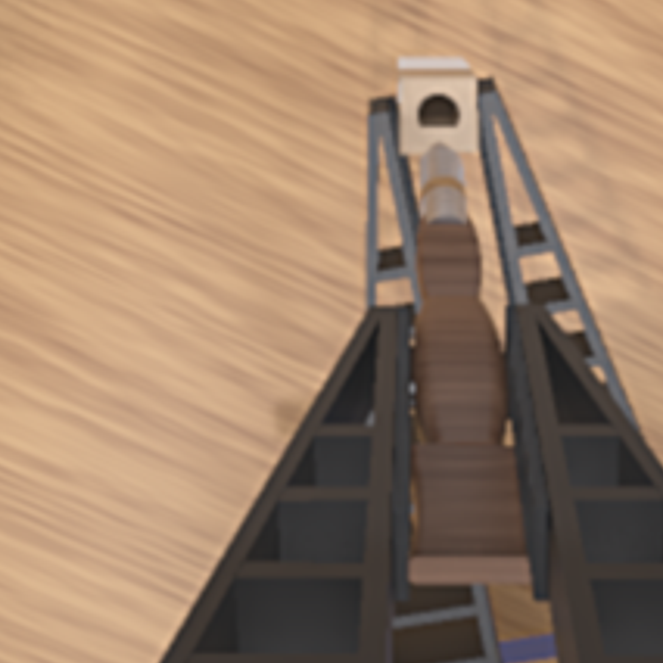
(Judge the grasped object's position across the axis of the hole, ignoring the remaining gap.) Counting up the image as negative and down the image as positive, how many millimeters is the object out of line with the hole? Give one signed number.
+4.1 mm

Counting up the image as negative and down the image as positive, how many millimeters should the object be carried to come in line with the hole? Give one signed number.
-4.1 mm

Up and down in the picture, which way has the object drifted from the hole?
Down

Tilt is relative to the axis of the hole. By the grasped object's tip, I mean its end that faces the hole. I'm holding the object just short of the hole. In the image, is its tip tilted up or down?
Up

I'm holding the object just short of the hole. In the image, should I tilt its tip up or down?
Down
